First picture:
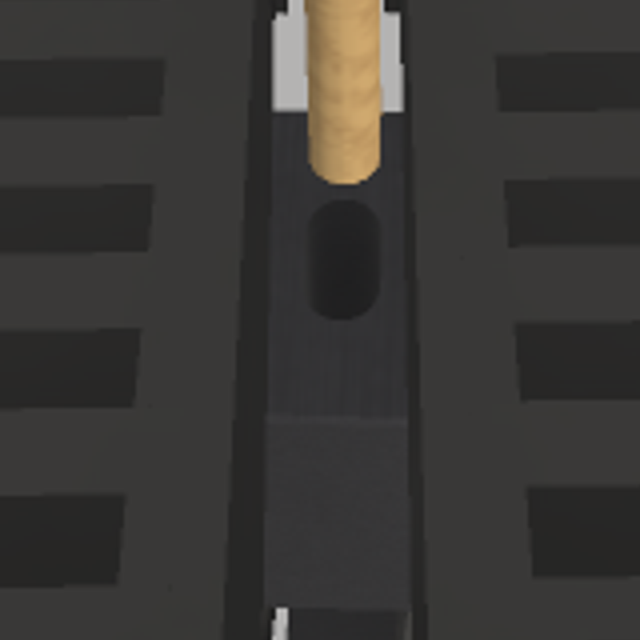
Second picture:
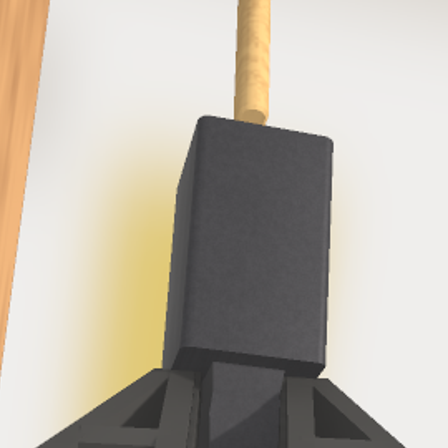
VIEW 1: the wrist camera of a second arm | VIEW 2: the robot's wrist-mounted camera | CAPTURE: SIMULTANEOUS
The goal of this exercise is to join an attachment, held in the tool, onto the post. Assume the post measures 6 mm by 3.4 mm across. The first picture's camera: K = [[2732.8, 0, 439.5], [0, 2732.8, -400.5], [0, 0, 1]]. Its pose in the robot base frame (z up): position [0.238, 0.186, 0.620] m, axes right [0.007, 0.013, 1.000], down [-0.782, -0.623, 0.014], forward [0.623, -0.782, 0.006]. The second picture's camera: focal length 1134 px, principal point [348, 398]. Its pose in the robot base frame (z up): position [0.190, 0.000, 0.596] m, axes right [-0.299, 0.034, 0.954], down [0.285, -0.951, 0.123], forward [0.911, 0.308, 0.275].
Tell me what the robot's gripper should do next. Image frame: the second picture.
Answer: Swing the attachment's back end 8° toward the camera, pivoting on its leading end. Move the attachment 2 mm away from the camera. Then slide it straight on.
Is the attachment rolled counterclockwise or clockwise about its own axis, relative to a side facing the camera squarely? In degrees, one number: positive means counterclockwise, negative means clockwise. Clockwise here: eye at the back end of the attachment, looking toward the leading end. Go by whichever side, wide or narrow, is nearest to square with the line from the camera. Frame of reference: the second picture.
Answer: -10
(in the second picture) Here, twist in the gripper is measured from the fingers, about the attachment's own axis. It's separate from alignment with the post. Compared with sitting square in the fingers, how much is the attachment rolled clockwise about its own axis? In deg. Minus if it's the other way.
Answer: 11
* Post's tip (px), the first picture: [345, 137]
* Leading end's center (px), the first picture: [342, 259]
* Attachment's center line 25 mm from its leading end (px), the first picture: [349, 460]
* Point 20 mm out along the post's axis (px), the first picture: [349, 367]
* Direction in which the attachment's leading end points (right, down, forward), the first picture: [0.01, -0.64, -0.77]
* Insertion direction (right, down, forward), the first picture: [0.01, -0.74, -0.67]
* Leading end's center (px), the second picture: [251, 165]
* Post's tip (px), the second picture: [250, 124]
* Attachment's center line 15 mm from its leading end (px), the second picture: [244, 292]
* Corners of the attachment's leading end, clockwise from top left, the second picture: [199, 111], [335, 136], [296, 210], [175, 191]
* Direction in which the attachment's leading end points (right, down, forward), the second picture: [0.03, -0.95, 0.33]
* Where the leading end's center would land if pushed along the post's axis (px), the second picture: [253, 113]
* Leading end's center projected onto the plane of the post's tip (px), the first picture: [340, 171]
